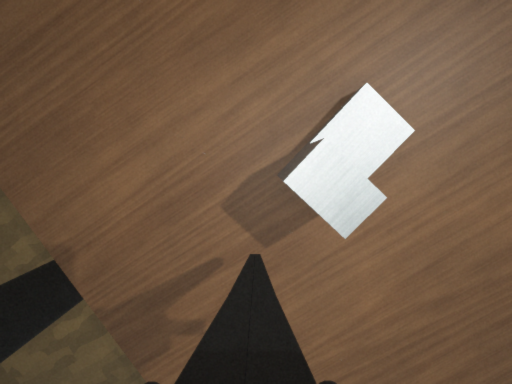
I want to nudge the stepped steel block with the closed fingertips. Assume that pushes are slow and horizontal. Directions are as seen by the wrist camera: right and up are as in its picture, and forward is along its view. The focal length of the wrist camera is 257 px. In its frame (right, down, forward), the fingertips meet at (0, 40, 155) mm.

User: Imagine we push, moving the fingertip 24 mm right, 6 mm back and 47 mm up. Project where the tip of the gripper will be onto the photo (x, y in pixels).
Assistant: (296, 179)

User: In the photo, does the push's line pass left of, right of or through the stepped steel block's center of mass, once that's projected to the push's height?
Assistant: Left of it

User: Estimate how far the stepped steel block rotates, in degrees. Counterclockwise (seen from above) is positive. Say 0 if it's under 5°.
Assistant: -11

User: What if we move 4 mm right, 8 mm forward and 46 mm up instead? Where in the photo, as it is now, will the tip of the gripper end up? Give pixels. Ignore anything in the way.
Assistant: (261, 182)

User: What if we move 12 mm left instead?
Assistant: (235, 258)

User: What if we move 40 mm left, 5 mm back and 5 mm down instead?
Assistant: (186, 268)

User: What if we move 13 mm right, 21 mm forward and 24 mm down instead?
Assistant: (274, 284)
